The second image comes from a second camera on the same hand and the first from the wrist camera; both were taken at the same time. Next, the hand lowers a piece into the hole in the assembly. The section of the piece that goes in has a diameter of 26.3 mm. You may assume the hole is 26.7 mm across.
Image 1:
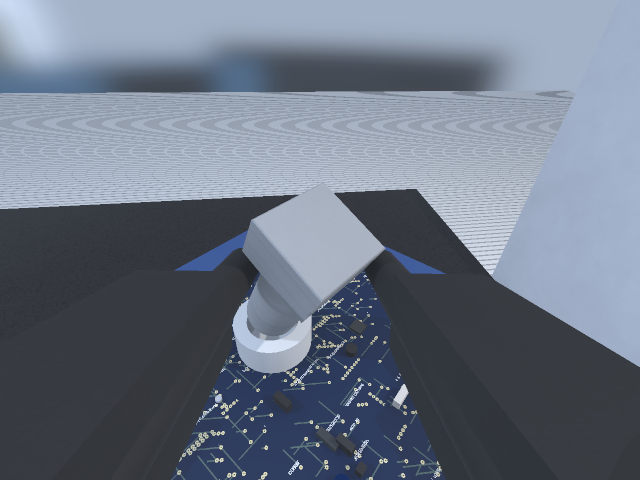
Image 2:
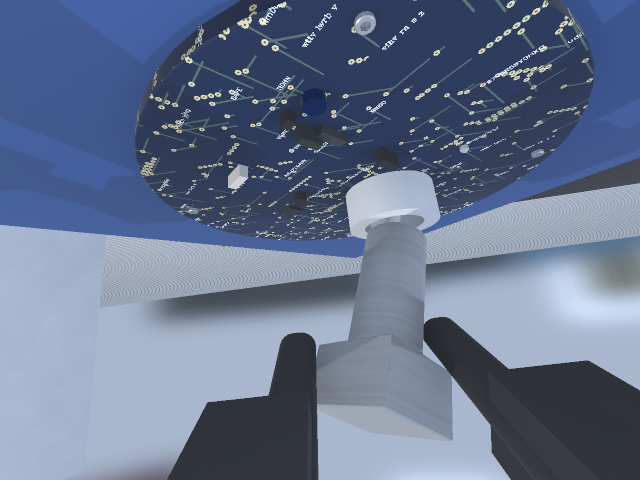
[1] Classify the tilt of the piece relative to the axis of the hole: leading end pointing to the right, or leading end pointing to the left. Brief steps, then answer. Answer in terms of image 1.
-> Leading end at (273, 309)
50 mm back along its center line: (302, 266)
If it were straight, that would be at (265, 227)
The difference has a component of 31.0 px to the right
At about 2.54 px/mm, that's 31.0 / 2.54 = 12.2 mm
Its back end leans asin(12.2 / 50) = 14° that way, so its leading end points to the left
Final answer: left
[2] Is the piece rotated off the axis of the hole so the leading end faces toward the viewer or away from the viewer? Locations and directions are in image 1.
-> away
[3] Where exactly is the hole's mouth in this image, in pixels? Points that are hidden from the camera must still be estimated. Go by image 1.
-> (272, 319)
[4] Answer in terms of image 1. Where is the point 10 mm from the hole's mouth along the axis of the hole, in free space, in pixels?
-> (271, 305)
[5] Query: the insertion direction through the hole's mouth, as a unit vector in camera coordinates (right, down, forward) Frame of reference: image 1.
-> [-0.03, 0.81, 0.59]
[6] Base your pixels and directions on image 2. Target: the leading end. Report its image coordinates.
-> (395, 241)
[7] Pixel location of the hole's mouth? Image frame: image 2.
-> (394, 225)
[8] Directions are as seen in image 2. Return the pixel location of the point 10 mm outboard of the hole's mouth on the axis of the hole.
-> (398, 246)
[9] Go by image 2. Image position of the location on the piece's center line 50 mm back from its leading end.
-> (383, 350)
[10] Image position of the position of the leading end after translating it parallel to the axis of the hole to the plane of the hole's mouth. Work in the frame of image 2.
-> (392, 225)
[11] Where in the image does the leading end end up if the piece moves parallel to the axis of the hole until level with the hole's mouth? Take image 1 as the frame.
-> (274, 319)
